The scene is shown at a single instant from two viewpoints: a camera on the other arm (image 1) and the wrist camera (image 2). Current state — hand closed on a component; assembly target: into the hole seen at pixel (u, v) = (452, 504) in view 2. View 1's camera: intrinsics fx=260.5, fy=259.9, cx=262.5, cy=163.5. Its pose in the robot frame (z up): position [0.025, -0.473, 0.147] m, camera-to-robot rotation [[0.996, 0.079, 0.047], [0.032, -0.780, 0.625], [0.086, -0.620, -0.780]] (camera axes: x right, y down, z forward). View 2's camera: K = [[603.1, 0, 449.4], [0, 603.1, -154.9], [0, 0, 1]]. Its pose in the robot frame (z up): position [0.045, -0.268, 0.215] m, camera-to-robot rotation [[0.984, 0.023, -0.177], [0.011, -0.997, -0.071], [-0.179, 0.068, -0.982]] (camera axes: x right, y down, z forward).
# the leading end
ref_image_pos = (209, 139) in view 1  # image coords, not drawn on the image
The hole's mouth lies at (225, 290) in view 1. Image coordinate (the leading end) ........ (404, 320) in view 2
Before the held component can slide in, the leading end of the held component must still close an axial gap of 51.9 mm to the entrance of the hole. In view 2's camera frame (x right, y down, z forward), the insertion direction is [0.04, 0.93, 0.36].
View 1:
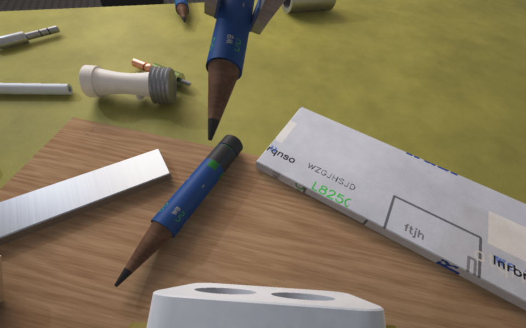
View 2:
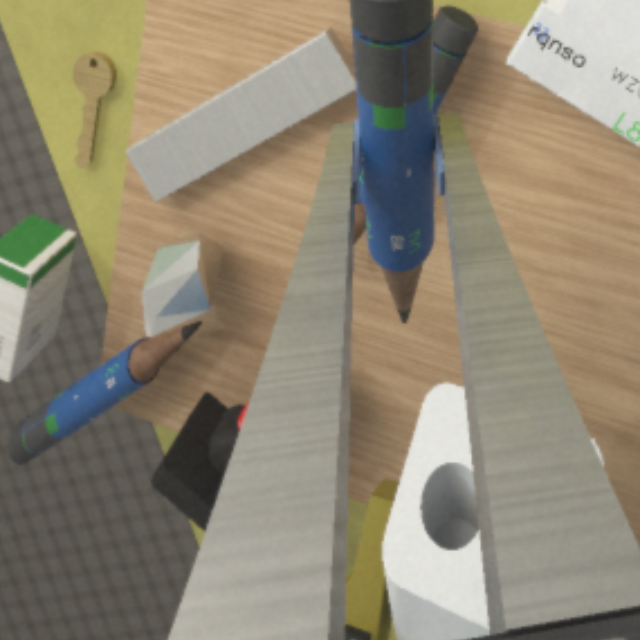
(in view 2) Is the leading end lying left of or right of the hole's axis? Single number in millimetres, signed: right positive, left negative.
-8.0
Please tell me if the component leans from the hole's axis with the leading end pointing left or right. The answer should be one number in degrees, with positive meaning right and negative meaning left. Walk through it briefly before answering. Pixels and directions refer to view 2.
Leading end at (404, 320)
50 mm back along its center line: (399, 189)
If it were straight, that would be at (389, 179)
The difference has a component of 9.0 px right
At about 4.43 px/mm, that's 9.0 / 4.43 = 2.0 mm
Its back end leans asin(2.0 / 50) = 2° that way, so its leading end points left
Answer: -2
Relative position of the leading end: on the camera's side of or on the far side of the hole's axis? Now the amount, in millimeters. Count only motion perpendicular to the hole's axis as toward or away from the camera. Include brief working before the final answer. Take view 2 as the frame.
View 2: leading end at (404, 320), hole at (452, 504)
View 1: leading end at (209, 139), hole at (225, 290)
Let g be the gap along the axis, d the offset away from view 2's camera, and s the offset to the right in view 2
s ≈ -8.0 mm
In view 2 it looks 33.4 mm out along the axis: 0.37 g + 0.93 d + 0.04 s = 33.4
In view 1 it looks 52.8 mm out along the axis: 1.0 g + 0.08 d + 0.02 s = 52.8
Solving: g = 51.7 mm, d = 15.7 mm
Answer: Far side, 15.7 mm
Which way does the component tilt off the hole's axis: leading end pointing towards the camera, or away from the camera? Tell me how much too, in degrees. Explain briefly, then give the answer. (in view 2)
If it were straight, the component would be seen about 31° from end-on
It's seen about 28° from end-on
Its back end leans 31 - 28 = 3° towards the camera, so its leading end points away from the camera
Answer: Away, 3°
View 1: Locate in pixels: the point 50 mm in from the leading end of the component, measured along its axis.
(230, 40)
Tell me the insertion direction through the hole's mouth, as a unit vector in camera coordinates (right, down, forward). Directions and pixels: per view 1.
[-0.06, 0.93, -0.36]
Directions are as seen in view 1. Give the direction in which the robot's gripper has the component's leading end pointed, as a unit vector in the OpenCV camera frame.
[-0.12, 0.94, -0.33]
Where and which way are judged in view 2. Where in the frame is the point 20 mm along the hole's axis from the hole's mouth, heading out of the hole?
(449, 462)
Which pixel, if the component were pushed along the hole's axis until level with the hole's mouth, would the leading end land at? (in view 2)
(416, 435)
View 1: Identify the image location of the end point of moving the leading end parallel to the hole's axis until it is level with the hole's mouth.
(188, 284)
